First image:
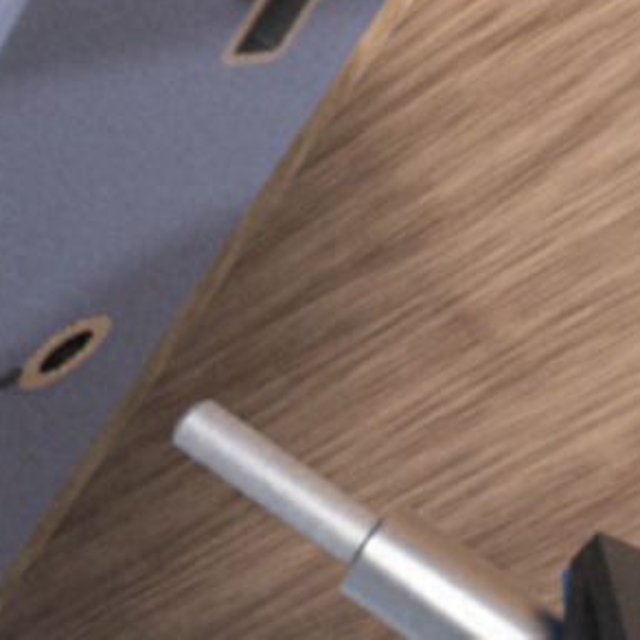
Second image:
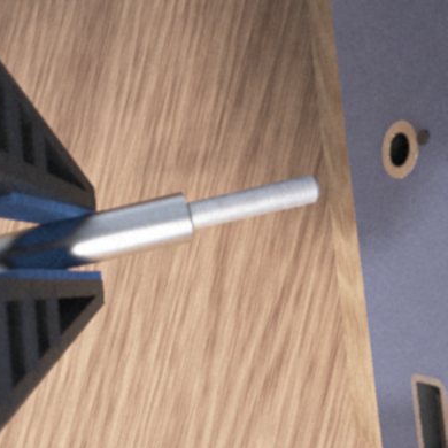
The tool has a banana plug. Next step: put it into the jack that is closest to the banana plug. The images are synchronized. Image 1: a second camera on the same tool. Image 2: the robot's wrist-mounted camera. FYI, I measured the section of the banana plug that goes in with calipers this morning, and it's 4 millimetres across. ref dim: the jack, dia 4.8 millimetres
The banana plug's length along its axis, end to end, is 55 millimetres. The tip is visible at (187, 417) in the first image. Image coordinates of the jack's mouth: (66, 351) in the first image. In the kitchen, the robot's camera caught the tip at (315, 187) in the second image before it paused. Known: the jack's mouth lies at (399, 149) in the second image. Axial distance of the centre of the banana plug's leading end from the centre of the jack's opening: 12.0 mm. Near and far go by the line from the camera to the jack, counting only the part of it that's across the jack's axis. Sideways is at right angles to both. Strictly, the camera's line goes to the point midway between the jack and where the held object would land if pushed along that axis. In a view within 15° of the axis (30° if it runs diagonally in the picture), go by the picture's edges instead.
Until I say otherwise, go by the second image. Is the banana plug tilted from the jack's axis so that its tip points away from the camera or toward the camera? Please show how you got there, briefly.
If it were straight, the banana plug would be seen about 66° from end-on
It's seen about 70° from end-on
Its tail end leans 70 - 66 = 4° away from the camera, so its tip points toward the camera
Answer: Toward
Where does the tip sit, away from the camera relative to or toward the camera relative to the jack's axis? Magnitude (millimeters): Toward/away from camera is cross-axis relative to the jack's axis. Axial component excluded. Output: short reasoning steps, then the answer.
The second image: tip at (315, 187), jack at (399, 149)
The first image: tip at (187, 417), jack at (66, 351)
Let g be the gap along the axis, d the offset away from the second image's camera, and s the offset downward in the second image
s ≈ 4.1 mm
In the second image it looks 9.5 mm out along the axis: 0.85 g + 0.52 d - 0.02 s = 9.5
In the first image it looks 2.6 mm across the axis (right is positive): 0.58 d + 0.81 s = 2.6
Solving: g = 12.0 mm, d = -1.2 mm
Answer: 1.2 mm toward
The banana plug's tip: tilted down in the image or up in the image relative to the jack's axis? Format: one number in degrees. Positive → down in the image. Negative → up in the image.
-8
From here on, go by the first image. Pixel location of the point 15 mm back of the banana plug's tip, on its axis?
(340, 524)
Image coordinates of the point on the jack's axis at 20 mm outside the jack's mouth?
(233, 519)
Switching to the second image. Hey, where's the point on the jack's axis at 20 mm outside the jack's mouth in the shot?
(253, 163)
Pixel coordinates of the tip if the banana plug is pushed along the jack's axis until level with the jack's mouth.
(404, 179)
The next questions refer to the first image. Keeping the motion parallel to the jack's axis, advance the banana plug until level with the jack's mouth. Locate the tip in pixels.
(85, 317)
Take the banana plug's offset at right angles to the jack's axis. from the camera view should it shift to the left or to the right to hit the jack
to the left
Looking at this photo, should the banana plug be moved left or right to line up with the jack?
It should be moved left.
